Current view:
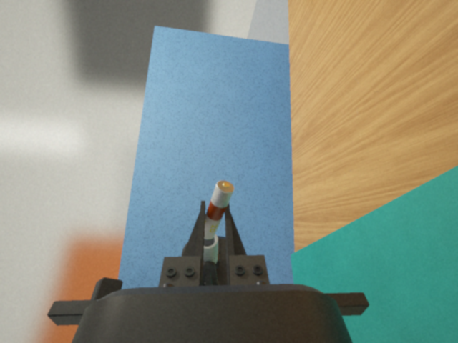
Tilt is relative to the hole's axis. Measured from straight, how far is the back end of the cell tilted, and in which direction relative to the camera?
2°, toward the camera
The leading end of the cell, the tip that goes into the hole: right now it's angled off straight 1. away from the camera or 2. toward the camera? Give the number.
1
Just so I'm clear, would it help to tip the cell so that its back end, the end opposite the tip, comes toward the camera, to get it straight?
No
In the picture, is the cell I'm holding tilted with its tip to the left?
Yes
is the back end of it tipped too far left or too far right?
right
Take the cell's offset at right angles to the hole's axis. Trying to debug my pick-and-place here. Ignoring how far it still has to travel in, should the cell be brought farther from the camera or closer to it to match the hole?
Farther
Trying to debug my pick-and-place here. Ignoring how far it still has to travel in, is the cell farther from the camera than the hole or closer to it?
Closer
